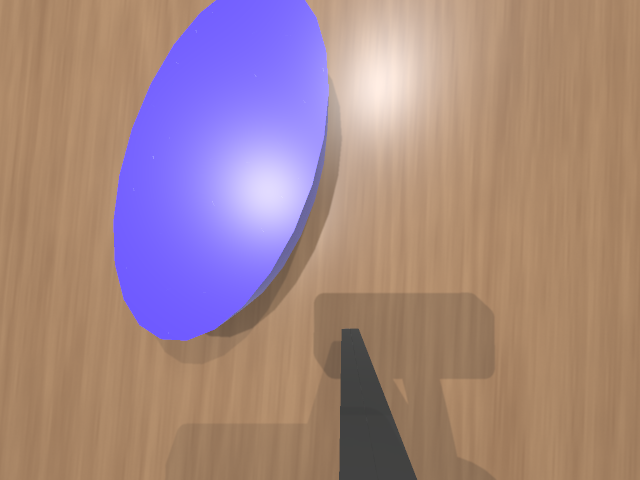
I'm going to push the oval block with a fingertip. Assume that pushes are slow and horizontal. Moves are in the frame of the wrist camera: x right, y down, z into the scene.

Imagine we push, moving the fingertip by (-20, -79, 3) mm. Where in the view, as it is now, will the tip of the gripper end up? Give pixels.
(303, 157)

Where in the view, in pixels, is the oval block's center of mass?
(234, 168)

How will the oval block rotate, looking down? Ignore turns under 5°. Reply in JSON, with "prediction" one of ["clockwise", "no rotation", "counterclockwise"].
{"prediction": "counterclockwise"}

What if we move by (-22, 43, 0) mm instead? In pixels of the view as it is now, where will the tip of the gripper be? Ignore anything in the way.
(298, 436)
